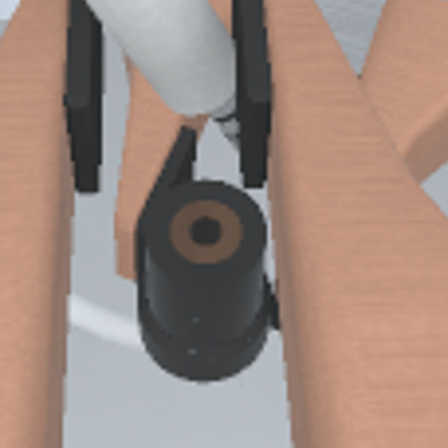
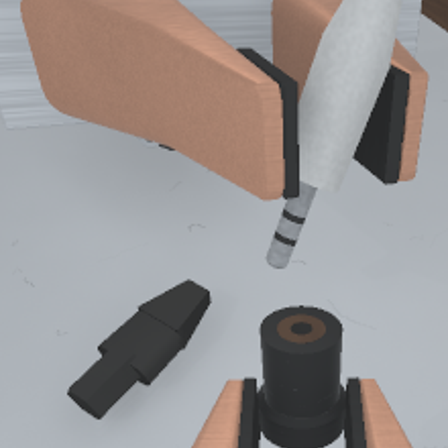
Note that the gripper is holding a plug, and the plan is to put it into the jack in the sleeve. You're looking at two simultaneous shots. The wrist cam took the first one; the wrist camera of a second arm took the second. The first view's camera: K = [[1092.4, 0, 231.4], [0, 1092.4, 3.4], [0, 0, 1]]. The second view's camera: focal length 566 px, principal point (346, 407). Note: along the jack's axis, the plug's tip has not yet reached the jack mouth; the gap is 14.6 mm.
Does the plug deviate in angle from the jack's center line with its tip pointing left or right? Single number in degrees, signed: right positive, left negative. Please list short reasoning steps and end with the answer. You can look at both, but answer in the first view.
Tip at (252, 145)
20 mm back along its center line: (178, 42)
If it were straight, that would be at (260, 27)
The difference has a component of 81.4 px left
At about 10.15 px/mm, that's 81.4 / 10.15 = 8.0 mm
Its tail end leans asin(8.0 / 20) = 24° that way, so its tip points right
So: 24

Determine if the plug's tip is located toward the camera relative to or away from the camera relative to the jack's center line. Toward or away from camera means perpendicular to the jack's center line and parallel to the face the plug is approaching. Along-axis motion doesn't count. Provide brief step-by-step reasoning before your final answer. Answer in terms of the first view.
The first view: tip at (252, 145), jack at (206, 231)
The second view: tip at (275, 265), jack at (301, 328)
Let g be the gap along the axis, d the offset away from the first view's camera, and s the offset to the right in the first view
s ≈ 4.9 mm
In the first view it looks 9.5 mm out along the axis: 0.51 g + 0.86 d - 0.03 s = 9.5
In the second view it looks 9.8 mm out along the axis: 0.82 g - 0.55 d - 0.16 s = 9.8
Solving: g = 14.6 mm, d = 2.5 mm
So: away

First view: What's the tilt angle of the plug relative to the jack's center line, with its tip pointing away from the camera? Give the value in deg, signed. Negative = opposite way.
3

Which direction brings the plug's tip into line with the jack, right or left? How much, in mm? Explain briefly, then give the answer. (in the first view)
Tip at (252, 145), jack at (206, 231)
Gap along the axis ≈ 14.6 mm
Pushed straight in, it lands at (247, 214)
Its miss has a component of 40.4 px right
Scale that way ≈ 8.28 px/mm
Offset = 40.4 / 8.28 = 4.9 mm
So: left, 4.9 mm

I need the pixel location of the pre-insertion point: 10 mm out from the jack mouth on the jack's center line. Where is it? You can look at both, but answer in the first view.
(206, 185)

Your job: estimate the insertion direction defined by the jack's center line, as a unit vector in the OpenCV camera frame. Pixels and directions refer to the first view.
[-0.03, 0.67, 0.74]

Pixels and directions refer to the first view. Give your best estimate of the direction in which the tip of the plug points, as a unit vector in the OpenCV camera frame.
[0.38, 0.60, 0.71]

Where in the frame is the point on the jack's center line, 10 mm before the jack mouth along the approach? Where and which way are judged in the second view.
(300, 278)

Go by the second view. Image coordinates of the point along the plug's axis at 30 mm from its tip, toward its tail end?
(353, 57)

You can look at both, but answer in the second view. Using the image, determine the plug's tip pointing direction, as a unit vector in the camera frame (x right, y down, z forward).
[-0.40, 0.78, 0.48]

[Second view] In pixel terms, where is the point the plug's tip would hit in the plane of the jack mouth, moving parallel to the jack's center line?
(278, 341)
